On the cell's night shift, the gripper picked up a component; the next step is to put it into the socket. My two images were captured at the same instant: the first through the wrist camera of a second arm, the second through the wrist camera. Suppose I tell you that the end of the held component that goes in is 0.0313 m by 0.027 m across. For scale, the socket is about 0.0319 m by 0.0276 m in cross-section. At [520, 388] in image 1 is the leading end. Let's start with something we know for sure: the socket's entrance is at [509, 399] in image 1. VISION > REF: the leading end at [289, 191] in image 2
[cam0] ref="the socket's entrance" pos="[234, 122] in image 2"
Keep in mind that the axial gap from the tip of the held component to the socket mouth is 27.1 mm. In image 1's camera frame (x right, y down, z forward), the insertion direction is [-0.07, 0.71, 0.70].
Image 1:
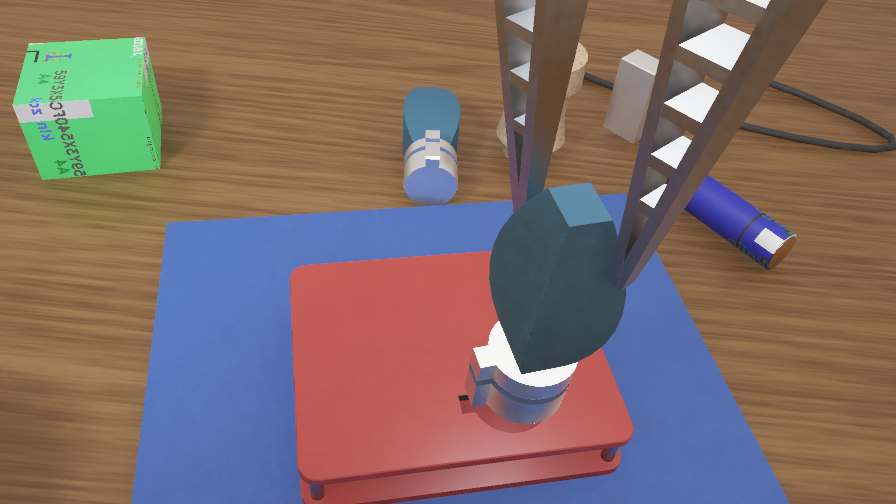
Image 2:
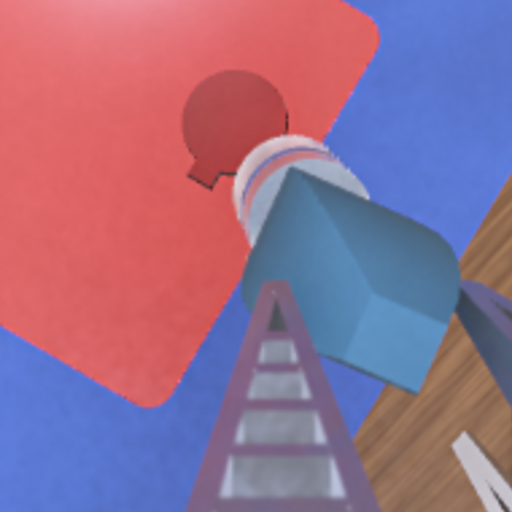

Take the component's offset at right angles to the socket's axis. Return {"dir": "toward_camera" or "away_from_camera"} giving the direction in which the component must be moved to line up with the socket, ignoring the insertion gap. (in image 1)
{"dir": "away_from_camera"}
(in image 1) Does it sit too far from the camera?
No.
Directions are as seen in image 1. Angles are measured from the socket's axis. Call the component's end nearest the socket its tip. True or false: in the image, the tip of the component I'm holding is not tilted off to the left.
False
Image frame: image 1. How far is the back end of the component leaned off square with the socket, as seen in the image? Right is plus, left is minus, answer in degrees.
2°
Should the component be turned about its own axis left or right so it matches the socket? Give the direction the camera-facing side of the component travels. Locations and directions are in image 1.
Left
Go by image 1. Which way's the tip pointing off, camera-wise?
Away from the camera.
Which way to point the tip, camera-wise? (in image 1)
Toward the camera.
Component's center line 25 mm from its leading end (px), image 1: [535, 341]
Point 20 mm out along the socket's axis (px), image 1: [517, 365]
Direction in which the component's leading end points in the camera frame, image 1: [-0.10, 0.67, 0.73]
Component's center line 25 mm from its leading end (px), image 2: [314, 226]
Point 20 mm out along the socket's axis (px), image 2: [243, 141]
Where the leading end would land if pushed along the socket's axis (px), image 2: [273, 161]
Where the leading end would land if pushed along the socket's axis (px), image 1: [509, 433]
